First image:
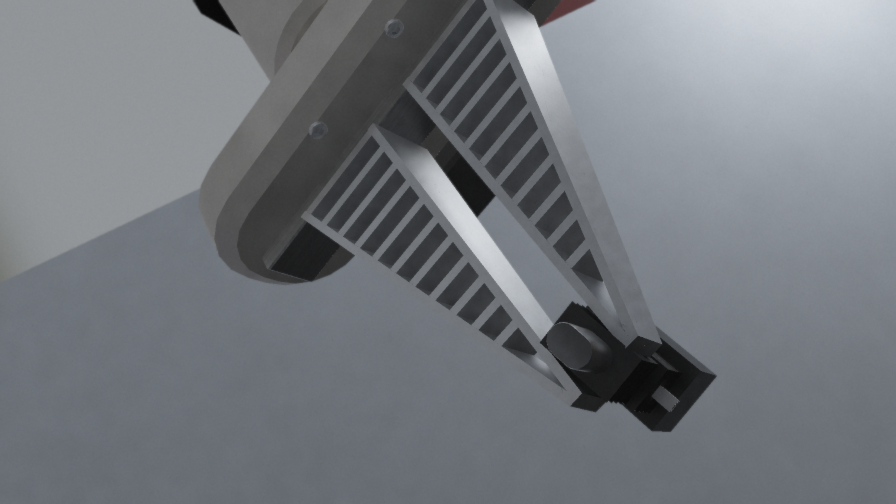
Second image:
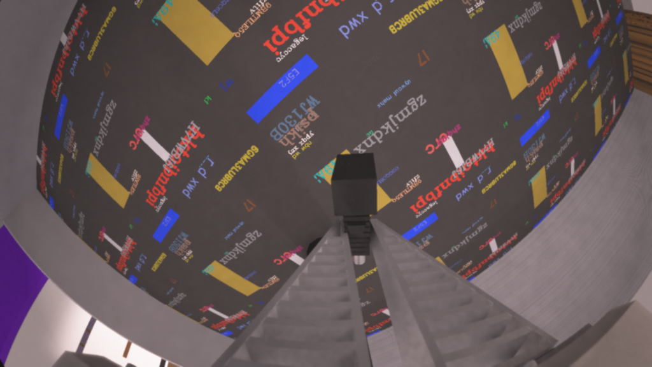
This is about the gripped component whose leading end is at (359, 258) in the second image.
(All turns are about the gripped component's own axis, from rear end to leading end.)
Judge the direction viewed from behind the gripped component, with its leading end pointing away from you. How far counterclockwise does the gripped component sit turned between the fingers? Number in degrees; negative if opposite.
-7.0
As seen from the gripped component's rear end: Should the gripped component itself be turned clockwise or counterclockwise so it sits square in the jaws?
counterclockwise
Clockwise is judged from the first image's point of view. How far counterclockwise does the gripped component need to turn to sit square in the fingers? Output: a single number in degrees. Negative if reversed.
-7.0
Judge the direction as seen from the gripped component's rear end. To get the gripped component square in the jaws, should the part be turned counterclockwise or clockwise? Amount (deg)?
counterclockwise, 7.0°
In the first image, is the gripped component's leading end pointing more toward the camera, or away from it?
toward
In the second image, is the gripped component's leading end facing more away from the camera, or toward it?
away
